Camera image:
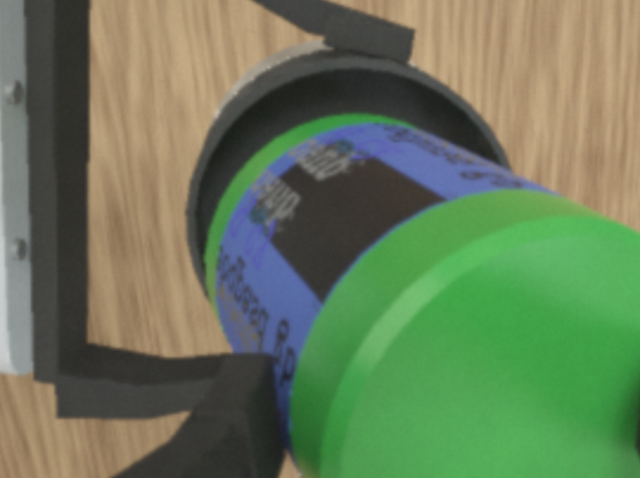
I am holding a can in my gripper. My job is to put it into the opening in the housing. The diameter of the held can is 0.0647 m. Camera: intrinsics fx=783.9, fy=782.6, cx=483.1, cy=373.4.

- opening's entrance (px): [361, 235]
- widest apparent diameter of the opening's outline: 318 px
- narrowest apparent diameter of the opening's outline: 306 px
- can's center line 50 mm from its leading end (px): [449, 351]
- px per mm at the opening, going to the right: 4.3
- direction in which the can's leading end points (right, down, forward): [-0.47, -0.43, 0.77]
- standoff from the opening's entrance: 7.5 mm
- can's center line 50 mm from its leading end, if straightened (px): [381, 356]
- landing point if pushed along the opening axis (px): [350, 251]
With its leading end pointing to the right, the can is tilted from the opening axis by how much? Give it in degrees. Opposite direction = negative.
-13
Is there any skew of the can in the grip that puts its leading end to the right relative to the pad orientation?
no
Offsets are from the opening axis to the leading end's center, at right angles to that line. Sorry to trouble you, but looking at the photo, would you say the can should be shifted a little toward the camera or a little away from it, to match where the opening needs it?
toward
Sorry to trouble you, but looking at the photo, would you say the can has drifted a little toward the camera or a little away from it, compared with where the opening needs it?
away
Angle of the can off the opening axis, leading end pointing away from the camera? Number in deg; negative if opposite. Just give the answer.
-5
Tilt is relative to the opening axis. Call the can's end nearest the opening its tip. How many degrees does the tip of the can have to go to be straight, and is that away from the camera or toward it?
5°, away from the camera
